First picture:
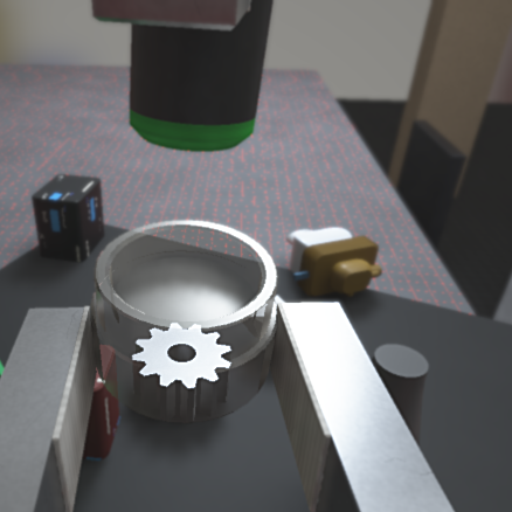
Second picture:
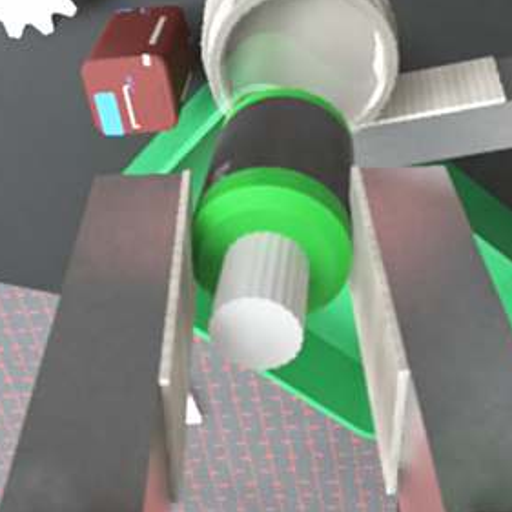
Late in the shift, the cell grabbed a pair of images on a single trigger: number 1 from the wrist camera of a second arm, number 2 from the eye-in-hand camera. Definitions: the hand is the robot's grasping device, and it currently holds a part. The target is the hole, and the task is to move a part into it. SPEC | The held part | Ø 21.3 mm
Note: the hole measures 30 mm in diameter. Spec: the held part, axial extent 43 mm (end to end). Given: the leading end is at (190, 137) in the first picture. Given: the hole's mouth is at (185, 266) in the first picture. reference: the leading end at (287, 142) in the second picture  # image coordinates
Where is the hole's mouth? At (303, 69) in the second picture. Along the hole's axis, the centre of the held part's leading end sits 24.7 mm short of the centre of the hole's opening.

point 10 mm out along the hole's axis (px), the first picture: (187, 223)
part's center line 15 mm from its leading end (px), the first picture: (198, 42)
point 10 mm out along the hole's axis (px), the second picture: (307, 93)
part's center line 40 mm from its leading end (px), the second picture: (258, 314)
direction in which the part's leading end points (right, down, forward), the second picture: [0.09, -0.46, 0.88]
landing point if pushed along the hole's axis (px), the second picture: (280, 74)
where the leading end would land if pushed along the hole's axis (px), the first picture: (185, 253)
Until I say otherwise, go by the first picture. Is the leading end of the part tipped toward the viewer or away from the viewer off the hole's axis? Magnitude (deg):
toward, 7°
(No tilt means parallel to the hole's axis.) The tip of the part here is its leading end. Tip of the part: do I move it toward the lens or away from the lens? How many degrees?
Away from the lens, 7°
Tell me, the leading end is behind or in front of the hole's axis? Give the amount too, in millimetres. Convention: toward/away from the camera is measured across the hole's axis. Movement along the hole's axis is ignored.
behind, 4.5 mm
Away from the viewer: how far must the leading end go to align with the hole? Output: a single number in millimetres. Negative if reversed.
-4.5
